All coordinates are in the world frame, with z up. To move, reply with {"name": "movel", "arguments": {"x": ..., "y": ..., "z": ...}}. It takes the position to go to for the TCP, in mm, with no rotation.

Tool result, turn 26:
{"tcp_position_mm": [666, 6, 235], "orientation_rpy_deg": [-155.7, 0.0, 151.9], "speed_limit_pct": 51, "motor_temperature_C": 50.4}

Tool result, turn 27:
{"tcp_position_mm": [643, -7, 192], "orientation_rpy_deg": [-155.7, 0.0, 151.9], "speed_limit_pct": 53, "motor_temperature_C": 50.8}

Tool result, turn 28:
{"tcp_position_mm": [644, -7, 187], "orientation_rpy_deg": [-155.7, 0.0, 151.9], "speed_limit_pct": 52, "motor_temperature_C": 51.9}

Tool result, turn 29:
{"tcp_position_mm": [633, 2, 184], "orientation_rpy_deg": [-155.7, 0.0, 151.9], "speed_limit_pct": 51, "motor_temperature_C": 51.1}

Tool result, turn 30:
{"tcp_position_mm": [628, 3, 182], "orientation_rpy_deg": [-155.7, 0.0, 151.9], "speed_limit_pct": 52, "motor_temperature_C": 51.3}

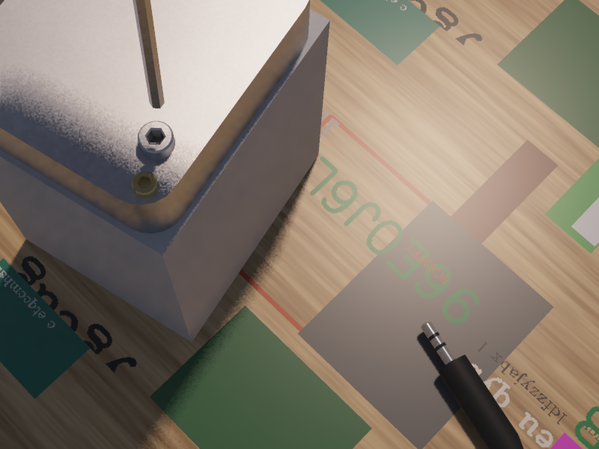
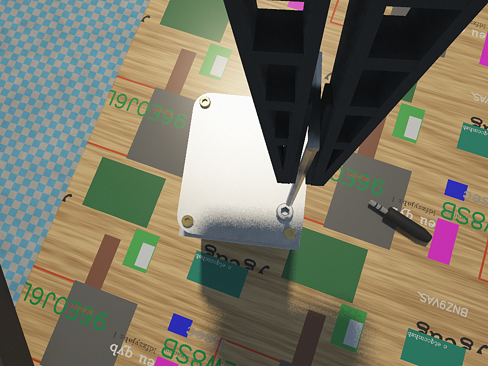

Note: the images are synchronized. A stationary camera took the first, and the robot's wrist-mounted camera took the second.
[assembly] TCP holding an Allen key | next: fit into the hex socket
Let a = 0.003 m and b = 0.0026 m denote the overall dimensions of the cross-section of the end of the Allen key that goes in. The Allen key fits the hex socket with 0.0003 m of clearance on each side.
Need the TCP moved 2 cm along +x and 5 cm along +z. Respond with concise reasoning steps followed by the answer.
Now at [628, 3, 182]
Move by [20, 0, 50]
x: 628 + 20 = 648
y: 3 + 0 = 3
z: 182 + 50 = 232
=> {"name": "movel", "arguments": {"x": 648, "y": 3, "z": 232}}

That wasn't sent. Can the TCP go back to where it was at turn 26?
{"name": "movel", "arguments": {"x": 666, "y": 6, "z": 235}}
